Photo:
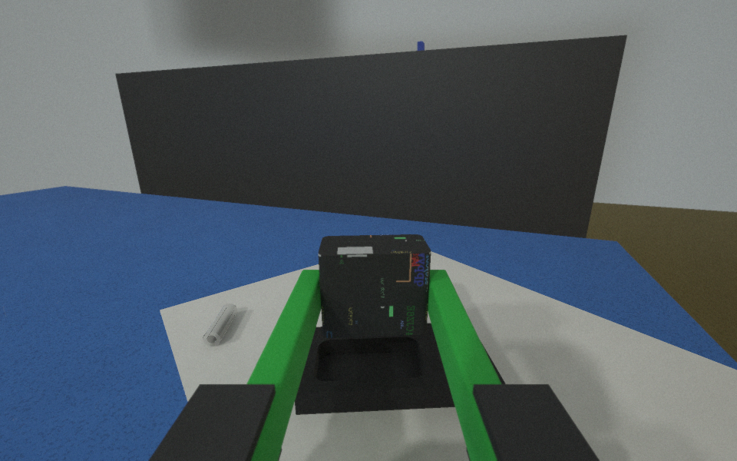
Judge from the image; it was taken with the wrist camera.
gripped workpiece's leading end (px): (373, 321)
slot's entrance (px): (369, 357)
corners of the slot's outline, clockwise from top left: (319, 340), (416, 336), (428, 376), (312, 381)
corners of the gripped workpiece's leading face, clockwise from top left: (326, 309), (418, 306), (428, 334), (321, 338)
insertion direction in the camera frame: [0.00, 0.96, 0.30]
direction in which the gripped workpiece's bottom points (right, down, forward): [0.00, 0.96, 0.30]
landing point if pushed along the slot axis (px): (373, 358)

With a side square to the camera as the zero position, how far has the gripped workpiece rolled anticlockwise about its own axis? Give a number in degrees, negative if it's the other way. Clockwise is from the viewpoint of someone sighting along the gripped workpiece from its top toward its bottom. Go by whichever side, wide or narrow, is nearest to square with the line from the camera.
3

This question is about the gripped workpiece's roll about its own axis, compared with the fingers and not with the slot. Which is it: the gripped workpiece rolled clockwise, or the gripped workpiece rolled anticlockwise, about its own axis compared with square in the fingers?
anticlockwise

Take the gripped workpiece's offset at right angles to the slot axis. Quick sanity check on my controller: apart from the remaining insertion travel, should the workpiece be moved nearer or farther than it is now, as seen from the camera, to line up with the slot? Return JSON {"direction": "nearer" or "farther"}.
{"direction": "farther"}

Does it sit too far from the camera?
No.

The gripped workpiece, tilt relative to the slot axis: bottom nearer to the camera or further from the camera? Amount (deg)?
0°

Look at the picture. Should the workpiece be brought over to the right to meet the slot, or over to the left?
left

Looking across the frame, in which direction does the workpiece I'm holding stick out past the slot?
To the right.
